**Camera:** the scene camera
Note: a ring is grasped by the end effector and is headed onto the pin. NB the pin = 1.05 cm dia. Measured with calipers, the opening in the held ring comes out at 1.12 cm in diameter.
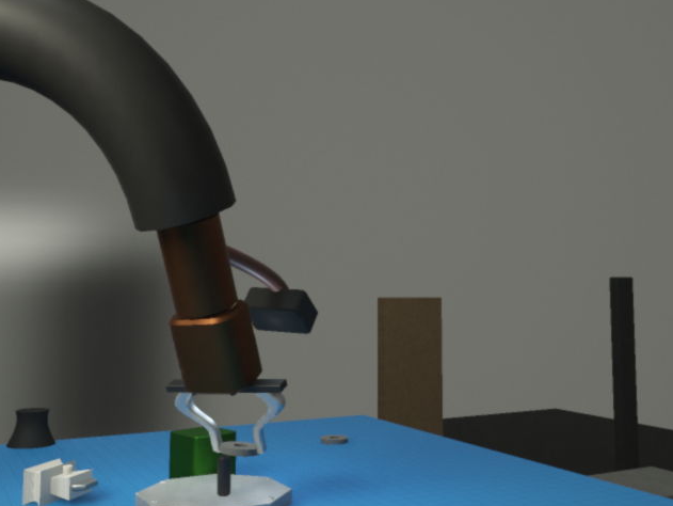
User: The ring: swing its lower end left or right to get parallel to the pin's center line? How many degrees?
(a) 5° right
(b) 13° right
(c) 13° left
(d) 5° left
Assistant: a
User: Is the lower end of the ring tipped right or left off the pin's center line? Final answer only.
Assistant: left
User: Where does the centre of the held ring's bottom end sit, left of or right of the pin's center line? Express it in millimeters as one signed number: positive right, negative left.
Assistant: 12.0
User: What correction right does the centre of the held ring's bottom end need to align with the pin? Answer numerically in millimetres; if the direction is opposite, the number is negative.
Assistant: -12.0
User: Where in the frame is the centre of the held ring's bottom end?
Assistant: [239, 452]
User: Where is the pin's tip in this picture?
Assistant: [224, 456]
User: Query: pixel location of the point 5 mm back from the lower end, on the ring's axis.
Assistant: [240, 445]
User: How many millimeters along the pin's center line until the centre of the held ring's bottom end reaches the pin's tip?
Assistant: 3.1 mm
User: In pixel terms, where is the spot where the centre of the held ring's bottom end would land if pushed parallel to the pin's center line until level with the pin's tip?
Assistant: [239, 456]
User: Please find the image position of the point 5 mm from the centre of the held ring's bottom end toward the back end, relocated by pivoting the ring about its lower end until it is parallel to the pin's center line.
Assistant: [239, 445]
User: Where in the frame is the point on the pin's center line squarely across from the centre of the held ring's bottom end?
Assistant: [224, 452]
